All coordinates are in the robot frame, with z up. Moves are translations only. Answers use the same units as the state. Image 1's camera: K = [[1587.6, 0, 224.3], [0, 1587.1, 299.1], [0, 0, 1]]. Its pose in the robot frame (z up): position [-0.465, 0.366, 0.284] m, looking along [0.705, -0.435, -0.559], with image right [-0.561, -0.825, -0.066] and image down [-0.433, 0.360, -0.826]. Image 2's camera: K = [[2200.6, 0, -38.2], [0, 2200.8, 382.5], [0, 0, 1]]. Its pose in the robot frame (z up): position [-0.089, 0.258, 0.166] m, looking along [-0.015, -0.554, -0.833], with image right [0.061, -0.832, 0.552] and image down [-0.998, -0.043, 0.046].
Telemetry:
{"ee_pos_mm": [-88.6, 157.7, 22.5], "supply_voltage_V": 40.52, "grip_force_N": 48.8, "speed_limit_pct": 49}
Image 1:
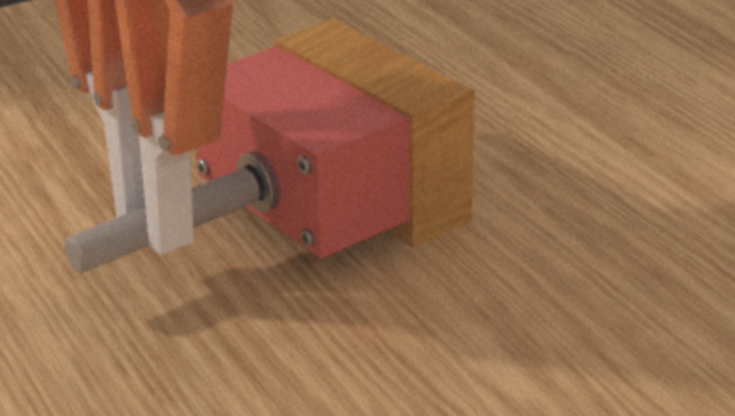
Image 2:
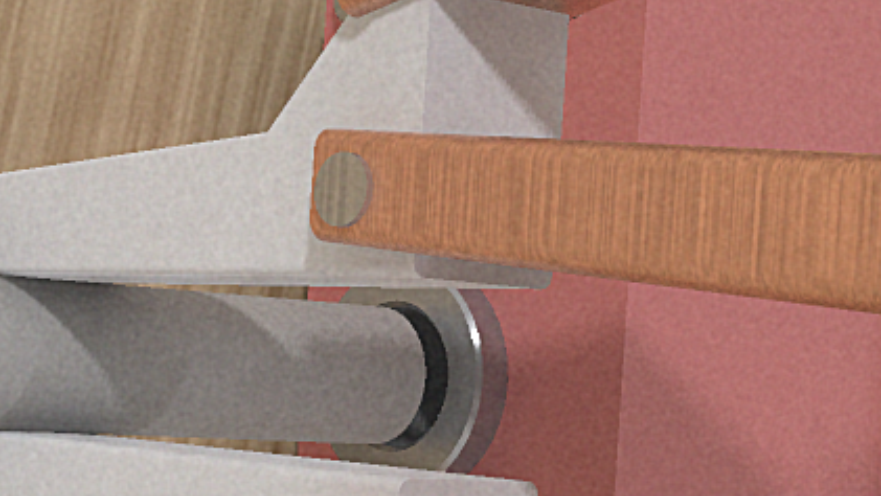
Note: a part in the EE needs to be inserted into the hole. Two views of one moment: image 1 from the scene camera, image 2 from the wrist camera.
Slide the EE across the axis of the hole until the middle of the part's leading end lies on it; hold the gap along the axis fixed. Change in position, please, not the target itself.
[0.0, 0.0, 0.0]

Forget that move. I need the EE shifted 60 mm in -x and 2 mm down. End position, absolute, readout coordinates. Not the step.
[-148.6, 157.7, 20.5]
